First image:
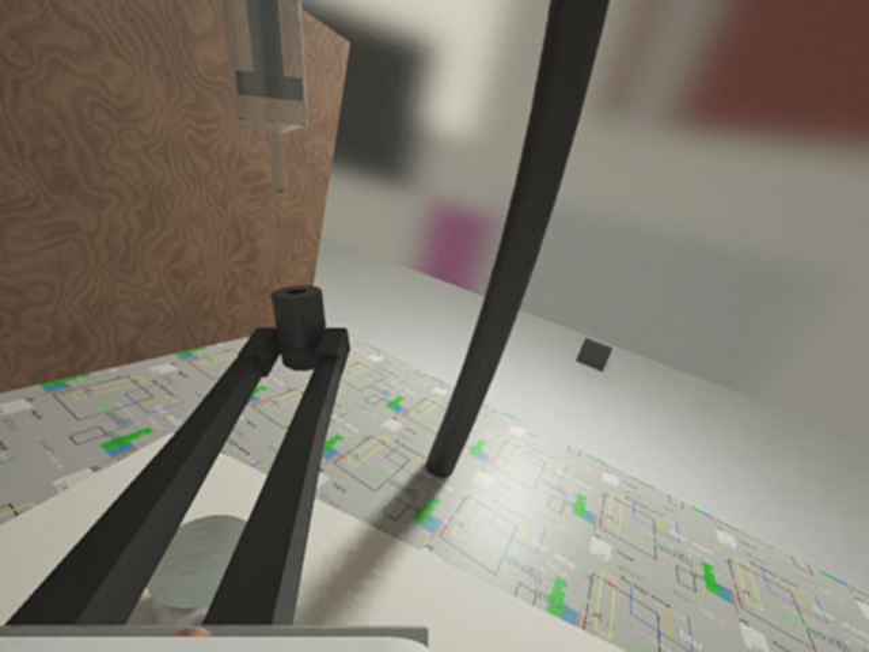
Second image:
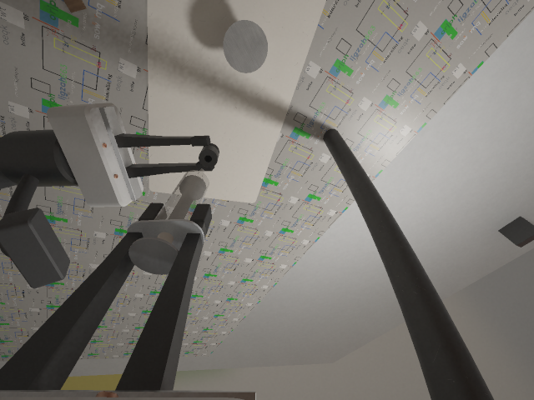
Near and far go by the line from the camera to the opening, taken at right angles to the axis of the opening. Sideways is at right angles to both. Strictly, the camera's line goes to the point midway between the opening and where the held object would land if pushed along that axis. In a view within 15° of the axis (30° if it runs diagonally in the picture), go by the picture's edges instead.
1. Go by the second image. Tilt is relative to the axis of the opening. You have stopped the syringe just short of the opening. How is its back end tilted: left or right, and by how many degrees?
Left, 4°
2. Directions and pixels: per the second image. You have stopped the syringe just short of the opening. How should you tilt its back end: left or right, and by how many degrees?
Right, 4°
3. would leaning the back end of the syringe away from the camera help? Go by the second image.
no
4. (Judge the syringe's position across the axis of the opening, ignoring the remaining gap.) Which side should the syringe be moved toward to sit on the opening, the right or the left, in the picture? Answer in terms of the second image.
right
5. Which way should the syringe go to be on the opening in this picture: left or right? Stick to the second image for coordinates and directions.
right
